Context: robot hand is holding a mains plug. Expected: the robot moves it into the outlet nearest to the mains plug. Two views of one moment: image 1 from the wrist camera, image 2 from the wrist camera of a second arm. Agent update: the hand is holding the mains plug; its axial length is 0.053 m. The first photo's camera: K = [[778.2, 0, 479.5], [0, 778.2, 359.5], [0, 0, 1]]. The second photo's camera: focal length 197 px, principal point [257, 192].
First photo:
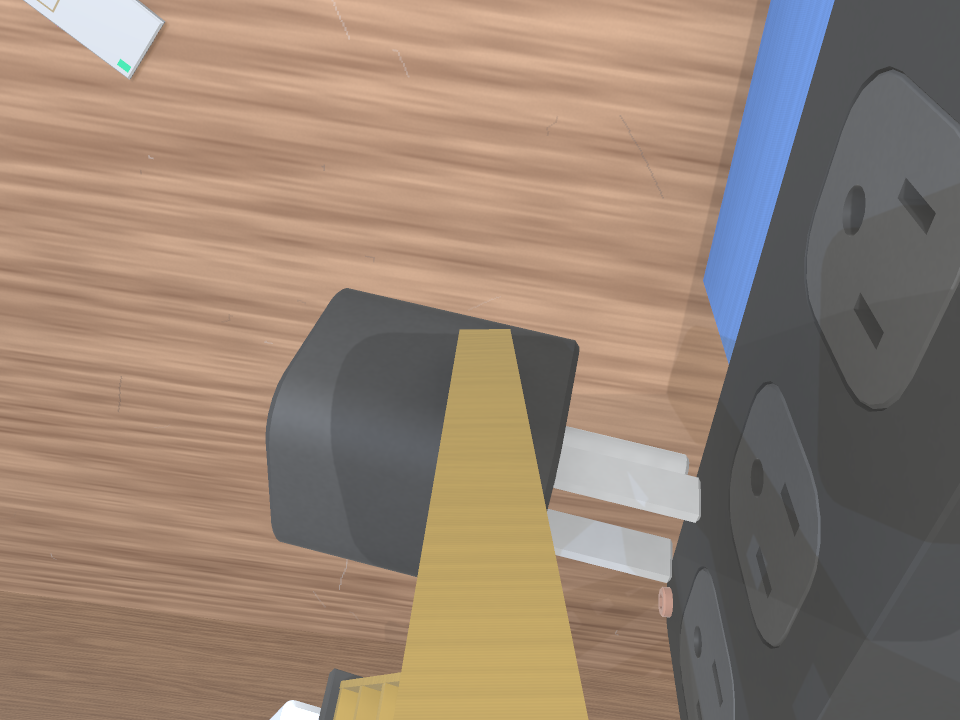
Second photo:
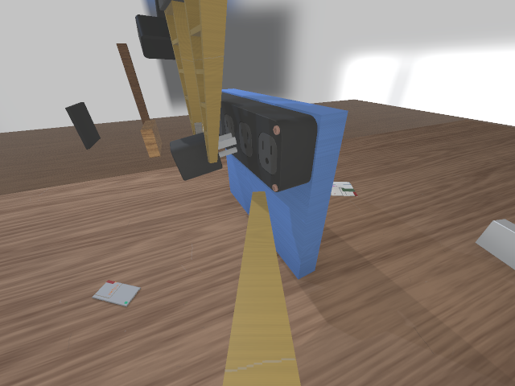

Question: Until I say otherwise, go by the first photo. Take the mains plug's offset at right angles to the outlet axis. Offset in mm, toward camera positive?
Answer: -2 mm
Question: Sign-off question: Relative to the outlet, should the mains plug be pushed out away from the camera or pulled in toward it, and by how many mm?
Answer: In toward the camera, 2 mm
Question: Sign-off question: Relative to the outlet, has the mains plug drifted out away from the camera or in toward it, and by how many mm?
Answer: Out away from the camera, 2 mm
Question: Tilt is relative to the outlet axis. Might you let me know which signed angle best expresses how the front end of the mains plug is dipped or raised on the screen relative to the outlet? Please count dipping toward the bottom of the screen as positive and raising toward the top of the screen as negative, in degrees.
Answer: +10°
